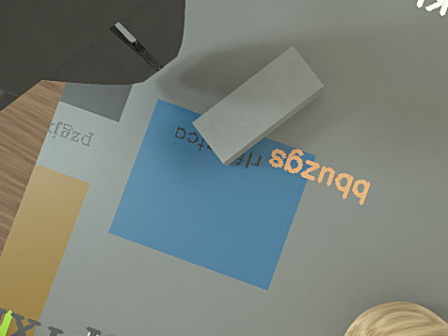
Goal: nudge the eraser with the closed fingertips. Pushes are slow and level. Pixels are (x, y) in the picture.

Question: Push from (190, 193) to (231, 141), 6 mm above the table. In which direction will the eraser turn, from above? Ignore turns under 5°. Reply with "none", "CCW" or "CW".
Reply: none
